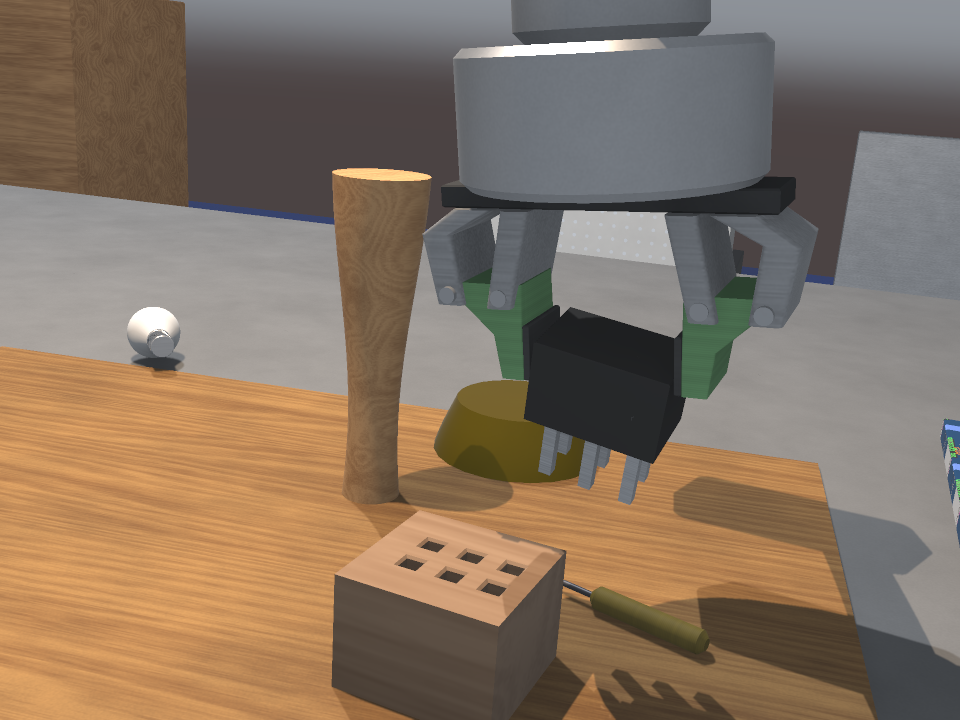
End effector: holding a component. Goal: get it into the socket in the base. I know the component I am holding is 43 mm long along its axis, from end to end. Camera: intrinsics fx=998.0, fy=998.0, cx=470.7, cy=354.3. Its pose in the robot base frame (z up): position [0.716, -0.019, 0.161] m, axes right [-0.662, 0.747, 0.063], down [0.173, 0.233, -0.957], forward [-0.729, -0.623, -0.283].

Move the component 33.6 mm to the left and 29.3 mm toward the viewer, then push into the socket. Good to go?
No. Swing the component's tail end 3° to the left and 13° away from the viewer, pivoting on its bottom. Then make that move, and guide it straight in.
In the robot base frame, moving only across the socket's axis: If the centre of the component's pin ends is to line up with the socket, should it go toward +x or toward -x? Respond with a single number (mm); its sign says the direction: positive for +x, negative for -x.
43.5
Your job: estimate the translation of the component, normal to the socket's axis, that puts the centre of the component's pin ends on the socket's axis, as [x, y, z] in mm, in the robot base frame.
[43.5, -9.8, 0.0]
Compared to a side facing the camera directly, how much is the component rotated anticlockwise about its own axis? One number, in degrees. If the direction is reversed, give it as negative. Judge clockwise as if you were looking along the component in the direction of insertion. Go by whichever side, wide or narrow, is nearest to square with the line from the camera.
-15
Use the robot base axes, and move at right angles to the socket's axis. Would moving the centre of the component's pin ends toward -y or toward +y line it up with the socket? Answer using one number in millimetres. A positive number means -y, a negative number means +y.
9.8
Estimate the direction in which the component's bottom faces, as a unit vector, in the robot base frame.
[-0.16, -0.17, -0.97]
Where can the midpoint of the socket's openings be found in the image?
[461, 565]
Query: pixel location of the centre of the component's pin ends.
[593, 473]
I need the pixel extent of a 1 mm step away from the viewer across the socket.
1.9
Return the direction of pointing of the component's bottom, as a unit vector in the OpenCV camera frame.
[-0.08, 0.86, 0.50]
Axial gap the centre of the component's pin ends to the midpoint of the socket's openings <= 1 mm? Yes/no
no
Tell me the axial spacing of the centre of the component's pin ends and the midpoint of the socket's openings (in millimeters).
17.2
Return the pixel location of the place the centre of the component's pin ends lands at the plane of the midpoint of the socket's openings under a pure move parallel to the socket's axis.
[587, 528]
